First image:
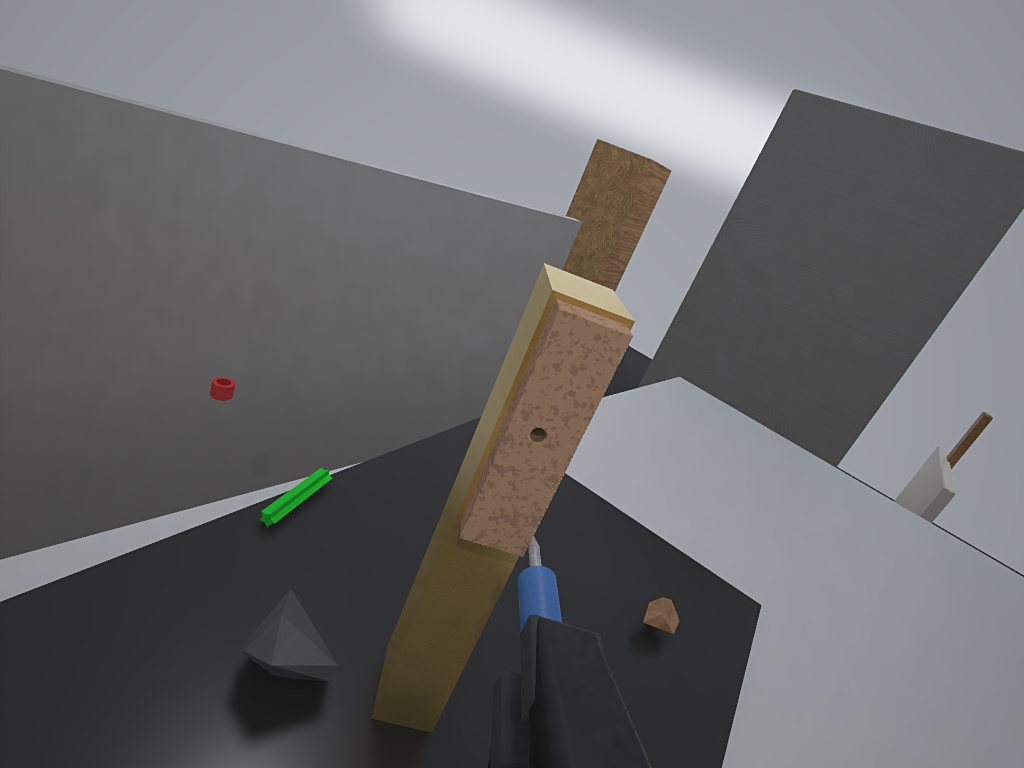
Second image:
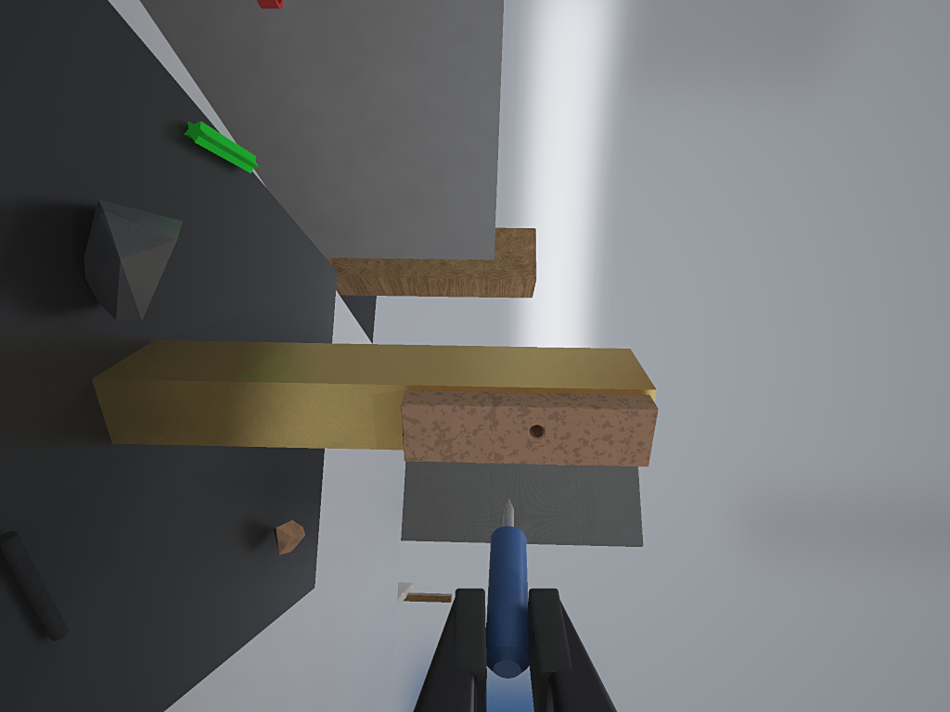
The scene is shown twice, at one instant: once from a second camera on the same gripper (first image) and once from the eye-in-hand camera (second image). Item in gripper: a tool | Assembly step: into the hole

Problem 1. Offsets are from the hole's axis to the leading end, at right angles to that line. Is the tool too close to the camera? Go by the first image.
No.

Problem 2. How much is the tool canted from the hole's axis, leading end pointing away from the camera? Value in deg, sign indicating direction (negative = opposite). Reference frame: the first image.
-3

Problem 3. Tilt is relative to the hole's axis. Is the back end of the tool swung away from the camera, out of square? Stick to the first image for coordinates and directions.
Yes

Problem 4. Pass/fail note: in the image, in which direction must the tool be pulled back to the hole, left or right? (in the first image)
Right

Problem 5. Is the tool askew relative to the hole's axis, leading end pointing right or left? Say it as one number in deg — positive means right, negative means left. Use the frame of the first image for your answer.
-1

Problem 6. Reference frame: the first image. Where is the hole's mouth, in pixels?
(537, 435)

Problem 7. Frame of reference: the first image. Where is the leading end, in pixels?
(532, 535)

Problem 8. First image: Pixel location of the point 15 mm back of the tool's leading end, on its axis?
(536, 575)

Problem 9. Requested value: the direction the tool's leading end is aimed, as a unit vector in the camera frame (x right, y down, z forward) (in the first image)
[-0.03, -0.45, 0.89]

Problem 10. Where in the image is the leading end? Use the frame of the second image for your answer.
(508, 499)

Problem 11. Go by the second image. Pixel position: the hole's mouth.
(536, 432)

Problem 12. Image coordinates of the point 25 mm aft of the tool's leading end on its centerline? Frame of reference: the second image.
(508, 562)

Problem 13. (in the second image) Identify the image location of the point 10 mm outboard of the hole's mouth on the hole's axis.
(538, 446)

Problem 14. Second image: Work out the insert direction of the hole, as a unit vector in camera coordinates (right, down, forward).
[0.03, -0.40, 0.92]

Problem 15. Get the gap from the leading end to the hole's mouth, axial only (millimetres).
39

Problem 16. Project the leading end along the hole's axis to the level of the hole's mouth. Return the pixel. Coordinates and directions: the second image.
(505, 433)

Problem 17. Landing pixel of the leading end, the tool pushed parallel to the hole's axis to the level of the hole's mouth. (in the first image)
(527, 463)
